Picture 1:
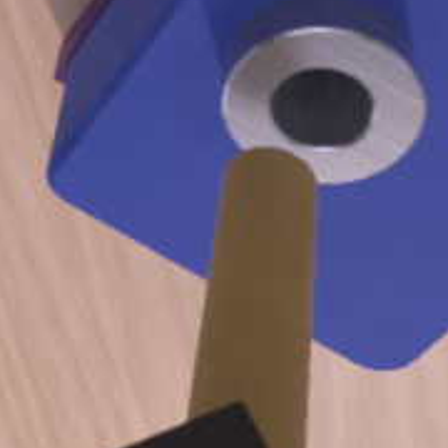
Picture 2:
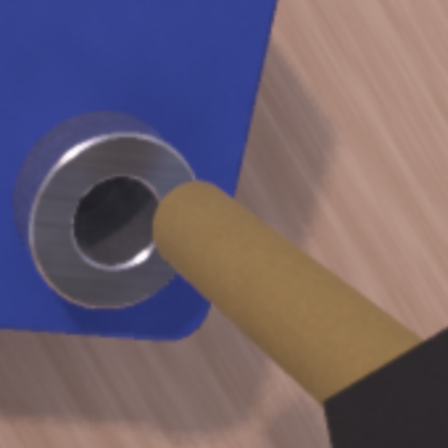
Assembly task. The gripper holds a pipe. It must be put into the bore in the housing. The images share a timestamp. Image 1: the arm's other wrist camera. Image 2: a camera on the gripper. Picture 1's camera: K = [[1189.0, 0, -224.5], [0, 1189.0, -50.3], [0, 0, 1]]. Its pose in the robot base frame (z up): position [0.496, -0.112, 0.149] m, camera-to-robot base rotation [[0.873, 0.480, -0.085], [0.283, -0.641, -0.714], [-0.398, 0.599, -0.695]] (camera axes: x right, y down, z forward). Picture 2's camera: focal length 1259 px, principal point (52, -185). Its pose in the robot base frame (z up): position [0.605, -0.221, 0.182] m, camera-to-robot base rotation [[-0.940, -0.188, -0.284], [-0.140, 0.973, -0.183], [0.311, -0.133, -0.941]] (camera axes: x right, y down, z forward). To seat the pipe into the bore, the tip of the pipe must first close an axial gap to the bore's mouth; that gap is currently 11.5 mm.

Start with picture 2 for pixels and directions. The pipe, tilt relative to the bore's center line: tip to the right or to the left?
Left
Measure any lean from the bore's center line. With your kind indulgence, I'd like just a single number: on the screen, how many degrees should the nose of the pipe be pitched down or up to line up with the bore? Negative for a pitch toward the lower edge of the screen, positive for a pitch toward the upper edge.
+2°
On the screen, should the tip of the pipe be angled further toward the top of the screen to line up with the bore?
Yes
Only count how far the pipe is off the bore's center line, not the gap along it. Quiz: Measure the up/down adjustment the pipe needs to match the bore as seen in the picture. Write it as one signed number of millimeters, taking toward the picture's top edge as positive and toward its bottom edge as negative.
-4 mm
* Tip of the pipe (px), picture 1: (269, 183)
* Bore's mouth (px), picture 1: (321, 110)
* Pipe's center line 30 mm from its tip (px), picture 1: (250, 384)
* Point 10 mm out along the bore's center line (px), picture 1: (327, 161)
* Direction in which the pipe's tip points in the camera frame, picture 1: [0.39, -0.43, 0.81]
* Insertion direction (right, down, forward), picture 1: [0.32, -0.44, 0.84]
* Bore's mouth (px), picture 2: (118, 222)
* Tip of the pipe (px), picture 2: (192, 224)
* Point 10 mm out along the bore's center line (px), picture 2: (147, 259)
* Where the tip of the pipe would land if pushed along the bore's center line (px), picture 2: (155, 184)
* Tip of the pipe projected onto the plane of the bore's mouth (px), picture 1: (267, 124)
